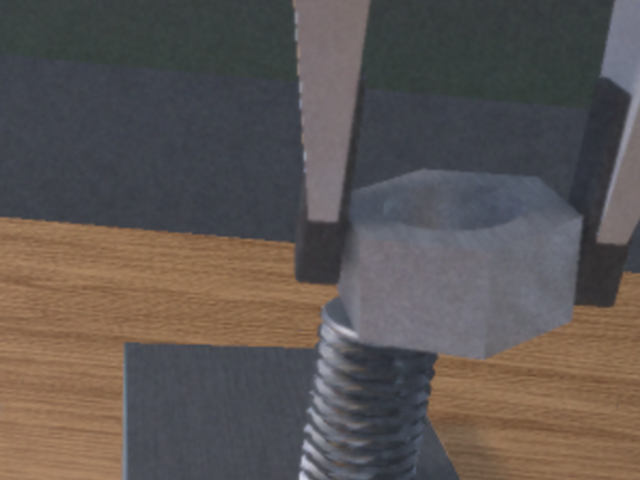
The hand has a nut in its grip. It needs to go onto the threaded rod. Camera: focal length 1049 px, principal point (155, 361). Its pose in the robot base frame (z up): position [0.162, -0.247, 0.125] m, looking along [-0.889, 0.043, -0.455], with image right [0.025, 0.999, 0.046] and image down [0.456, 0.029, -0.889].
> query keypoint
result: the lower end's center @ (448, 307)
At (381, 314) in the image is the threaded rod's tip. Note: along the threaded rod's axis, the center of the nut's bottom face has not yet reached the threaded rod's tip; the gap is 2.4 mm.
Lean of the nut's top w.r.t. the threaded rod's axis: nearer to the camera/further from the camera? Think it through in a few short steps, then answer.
If it were straight, the nut would be seen about 68° from end-on
It's seen about 65° from end-on
Its top leans 68 - 65 = 3° nearer to the camera, so its lower end points further from the camera
Answer: Nearer
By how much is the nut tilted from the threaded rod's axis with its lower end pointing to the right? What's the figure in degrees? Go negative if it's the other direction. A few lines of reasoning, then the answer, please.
Lower end at (448, 307)
10 mm back along its center line: (451, 248)
If it were straight, that would be at (459, 248)
The difference has a component of 8.6 px to the left
At about 6.68 px/mm, that's 8.6 / 6.68 = 1.3 mm
Its top leans asin(1.3 / 10) = 7° that way, so its lower end points to the right
Answer: +7
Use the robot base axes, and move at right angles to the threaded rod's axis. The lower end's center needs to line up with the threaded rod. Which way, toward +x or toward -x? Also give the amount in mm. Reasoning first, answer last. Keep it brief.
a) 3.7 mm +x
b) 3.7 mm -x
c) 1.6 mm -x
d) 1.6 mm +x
Move to the right ≈ -10.1 mm, along [0.30, 0.95, 0.00]
Move further from the camera ≈ -1.5 mm, along [-0.95, 0.30, 0.00]
x: -10.1 × 0.3 + -1.5 × -0.95 = -1.6 mm
Answer: c
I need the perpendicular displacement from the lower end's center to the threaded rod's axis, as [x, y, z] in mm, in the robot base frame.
[-1.7, -10.1, 0.0]
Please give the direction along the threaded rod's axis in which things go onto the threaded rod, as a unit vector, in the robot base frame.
[0.00, 0.00, -1.00]
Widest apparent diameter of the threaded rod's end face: 114 px
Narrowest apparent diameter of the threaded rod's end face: 44 px
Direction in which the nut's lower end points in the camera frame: [0.09, 0.88, 0.47]
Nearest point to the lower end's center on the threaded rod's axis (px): (383, 301)
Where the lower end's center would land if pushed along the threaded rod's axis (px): (446, 321)
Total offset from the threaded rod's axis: 10.2 mm
